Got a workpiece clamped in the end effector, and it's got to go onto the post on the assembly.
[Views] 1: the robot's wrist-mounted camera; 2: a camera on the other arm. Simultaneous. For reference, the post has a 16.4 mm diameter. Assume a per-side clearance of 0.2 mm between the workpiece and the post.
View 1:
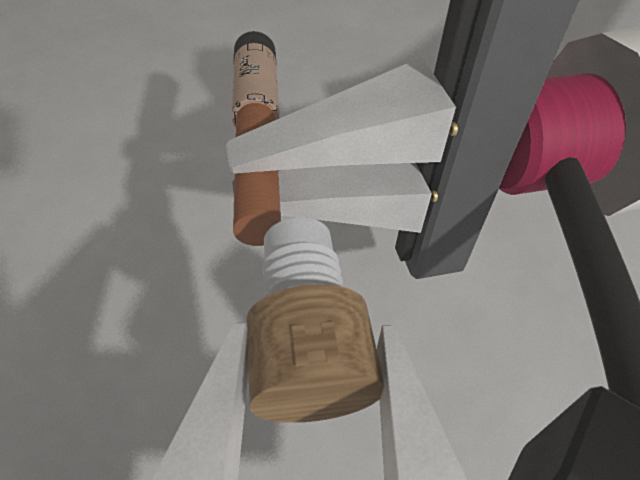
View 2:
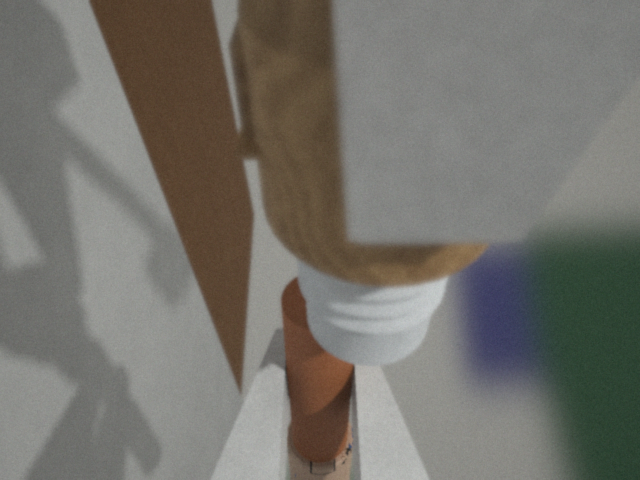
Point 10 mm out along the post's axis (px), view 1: [257, 254]
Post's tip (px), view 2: [319, 299]
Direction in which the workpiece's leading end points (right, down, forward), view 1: [-0.13, -0.77, 0.62]
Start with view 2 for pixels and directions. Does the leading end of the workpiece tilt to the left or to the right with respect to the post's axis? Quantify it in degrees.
Right, 1 degree
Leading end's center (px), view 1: [297, 239]
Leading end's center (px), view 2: [367, 313]
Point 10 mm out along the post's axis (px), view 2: [319, 265]
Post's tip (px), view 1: [257, 230]
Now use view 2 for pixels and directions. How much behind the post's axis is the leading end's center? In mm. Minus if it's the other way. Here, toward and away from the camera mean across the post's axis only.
-12.3
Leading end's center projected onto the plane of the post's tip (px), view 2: [363, 351]
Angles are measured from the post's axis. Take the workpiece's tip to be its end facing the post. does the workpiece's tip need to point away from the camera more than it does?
no
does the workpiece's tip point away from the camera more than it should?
yes
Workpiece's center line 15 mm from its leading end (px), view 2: [372, 253]
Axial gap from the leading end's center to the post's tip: 11.5 mm
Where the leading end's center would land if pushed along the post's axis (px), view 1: [294, 212]
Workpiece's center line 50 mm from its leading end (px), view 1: [317, 395]
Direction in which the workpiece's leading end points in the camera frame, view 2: [0.02, 0.71, 0.71]
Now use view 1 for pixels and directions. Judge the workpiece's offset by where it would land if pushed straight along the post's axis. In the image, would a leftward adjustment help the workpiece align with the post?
Yes
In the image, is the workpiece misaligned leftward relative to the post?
No
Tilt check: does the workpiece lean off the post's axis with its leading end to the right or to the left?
Left
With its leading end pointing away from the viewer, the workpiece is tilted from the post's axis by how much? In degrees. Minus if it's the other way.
-1
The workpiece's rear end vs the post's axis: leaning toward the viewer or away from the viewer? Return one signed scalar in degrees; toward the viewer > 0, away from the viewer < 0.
-1
